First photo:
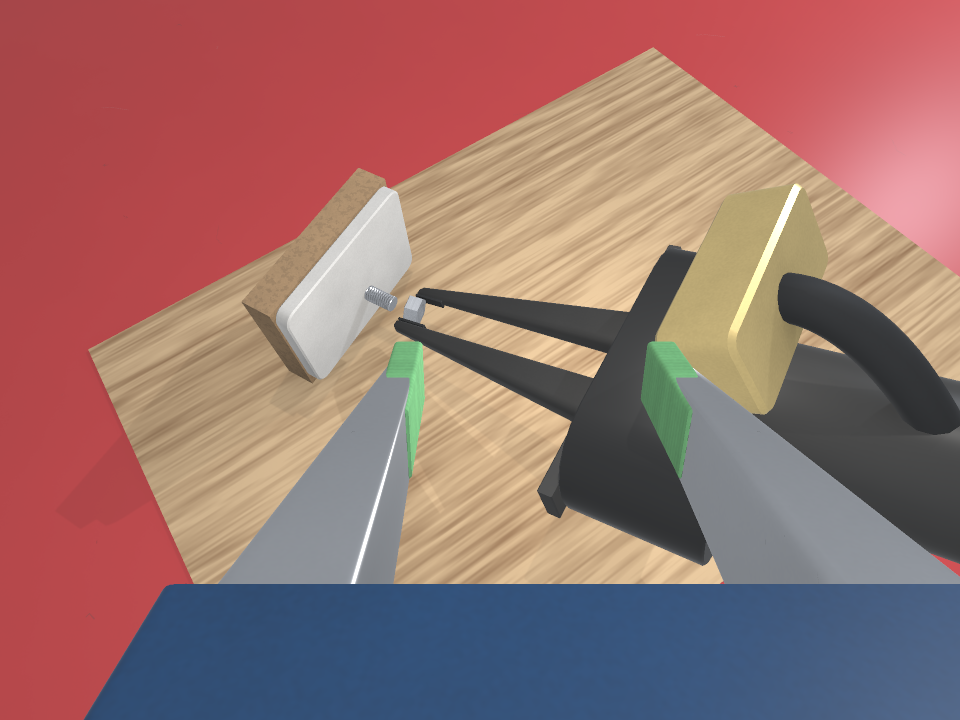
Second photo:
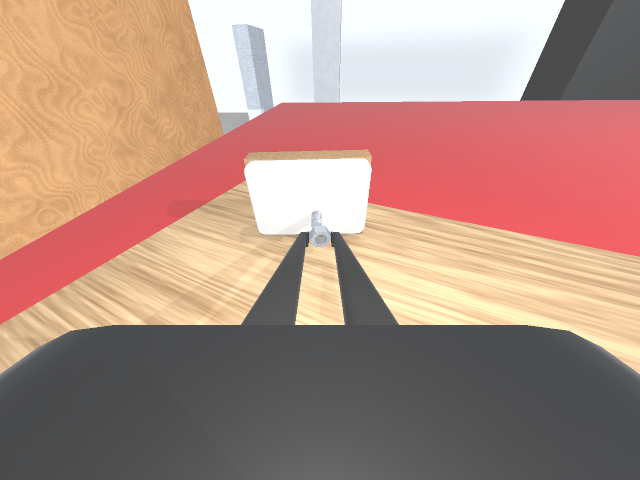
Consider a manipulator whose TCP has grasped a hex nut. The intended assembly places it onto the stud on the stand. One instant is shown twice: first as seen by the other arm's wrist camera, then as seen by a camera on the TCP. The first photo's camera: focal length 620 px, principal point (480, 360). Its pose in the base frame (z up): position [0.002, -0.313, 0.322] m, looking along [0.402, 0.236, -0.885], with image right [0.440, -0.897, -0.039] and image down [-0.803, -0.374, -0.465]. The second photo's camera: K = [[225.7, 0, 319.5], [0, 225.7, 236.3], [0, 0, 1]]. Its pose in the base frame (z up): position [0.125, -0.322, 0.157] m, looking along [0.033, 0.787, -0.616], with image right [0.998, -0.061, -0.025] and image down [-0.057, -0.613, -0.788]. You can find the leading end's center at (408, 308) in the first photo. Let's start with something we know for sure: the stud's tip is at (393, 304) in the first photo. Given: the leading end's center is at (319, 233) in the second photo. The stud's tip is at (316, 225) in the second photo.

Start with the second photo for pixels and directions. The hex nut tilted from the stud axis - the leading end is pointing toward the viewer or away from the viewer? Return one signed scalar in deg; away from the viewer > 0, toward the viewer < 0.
-2

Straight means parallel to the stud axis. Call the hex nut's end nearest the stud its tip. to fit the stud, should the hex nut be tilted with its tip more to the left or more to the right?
right

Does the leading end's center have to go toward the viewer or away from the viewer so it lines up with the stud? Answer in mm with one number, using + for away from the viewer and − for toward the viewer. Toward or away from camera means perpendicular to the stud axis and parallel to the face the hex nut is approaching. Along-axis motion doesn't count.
-0.7
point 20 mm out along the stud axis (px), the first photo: (427, 321)
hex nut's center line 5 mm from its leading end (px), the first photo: (417, 311)
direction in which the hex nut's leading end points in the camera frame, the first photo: [-0.95, -0.29, 0.14]
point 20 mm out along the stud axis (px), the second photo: (315, 244)
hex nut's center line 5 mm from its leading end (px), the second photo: (320, 237)
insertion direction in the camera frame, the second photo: [0.01, -0.62, 0.79]
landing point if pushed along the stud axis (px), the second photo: (319, 226)
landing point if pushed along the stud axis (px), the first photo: (395, 302)

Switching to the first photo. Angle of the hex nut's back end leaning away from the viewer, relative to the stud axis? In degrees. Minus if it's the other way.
7

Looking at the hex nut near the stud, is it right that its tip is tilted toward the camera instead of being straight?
Yes
